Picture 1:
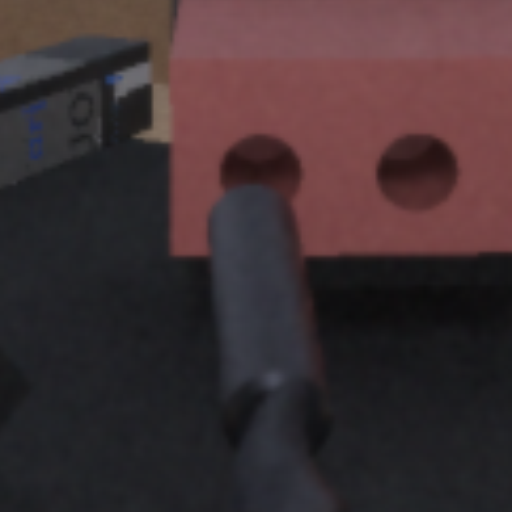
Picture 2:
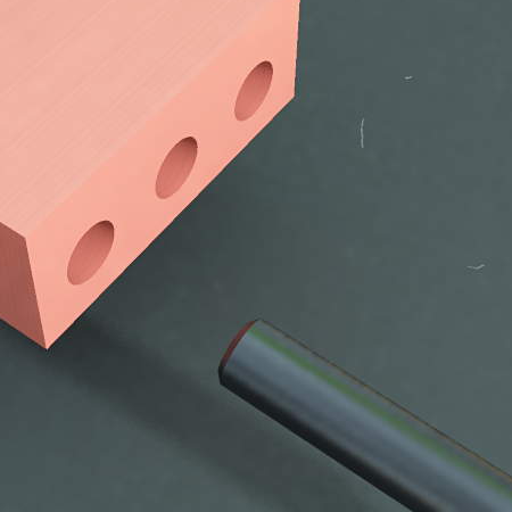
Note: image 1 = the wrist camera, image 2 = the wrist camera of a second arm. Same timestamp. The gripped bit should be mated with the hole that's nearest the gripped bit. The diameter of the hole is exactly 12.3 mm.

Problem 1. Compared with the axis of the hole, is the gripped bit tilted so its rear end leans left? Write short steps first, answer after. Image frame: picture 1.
Leading end at (251, 222)
50 mm back along its center line: (274, 394)
If it were straight, that would be at (255, 347)
The difference has a component of 19.1 px right
At about 9.05 px/mm, that's 19.1 / 9.05 = 2.1 mm
Its rear end leans asin(2.1 / 50) = 2° that way, so its leading end points left
Final answer: No
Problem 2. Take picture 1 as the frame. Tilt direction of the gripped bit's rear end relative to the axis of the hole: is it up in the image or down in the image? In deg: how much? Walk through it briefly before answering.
Leading end at (251, 222)
50 mm back along its center line: (274, 394)
If it were straight, that would be at (255, 347)
The difference has a component of 49.1 px down in the image
At about 8.33 px/mm, that's 49.1 / 8.33 = 5.9 mm
Its rear end leans asin(5.9 / 50) = 7° that way, so its leading end points up in the image
Final answer: Down, 7 deg
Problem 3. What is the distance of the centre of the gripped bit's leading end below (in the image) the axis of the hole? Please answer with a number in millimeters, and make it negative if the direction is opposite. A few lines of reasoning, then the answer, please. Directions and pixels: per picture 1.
Leading end at (251, 222), hole at (260, 174)
Gap along the axis ≈ 30.7 mm
Pushed straight in, it lands at (250, 165)
Its miss has a component of 8.6 px up in the image
Scale that way ≈ 6.42 px/mm
Offset = 8.6 / 6.42 = 1.3 mm
Final answer: -1.3
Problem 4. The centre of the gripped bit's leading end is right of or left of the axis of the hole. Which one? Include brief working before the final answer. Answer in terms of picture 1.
Leading end at (251, 222), hole at (260, 174)
Gap along the axis ≈ 30.7 mm
Pushed straight in, it lands at (250, 165)
Its miss has a component of 10.5 px left
Scale that way ≈ 6.71 px/mm
Offset = 10.5 / 6.71 = 1.6 mm
Final answer: Left
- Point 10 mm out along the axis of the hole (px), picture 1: (261, 191)
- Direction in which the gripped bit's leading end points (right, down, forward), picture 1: [-0.08, -0.23, 0.97]
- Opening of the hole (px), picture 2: (91, 252)
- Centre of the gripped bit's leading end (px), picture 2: (235, 347)
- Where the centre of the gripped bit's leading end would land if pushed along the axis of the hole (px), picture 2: (84, 254)
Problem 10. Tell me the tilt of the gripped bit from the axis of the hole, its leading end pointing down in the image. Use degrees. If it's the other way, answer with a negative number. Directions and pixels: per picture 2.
-1
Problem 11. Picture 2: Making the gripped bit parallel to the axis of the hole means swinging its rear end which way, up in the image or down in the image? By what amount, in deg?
Up, 1 deg
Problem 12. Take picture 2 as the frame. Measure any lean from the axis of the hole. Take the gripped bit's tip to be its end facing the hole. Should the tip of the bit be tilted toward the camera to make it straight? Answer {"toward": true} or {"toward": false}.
{"toward": false}
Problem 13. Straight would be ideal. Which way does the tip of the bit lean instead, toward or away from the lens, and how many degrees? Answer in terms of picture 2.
Toward the lens, 7°
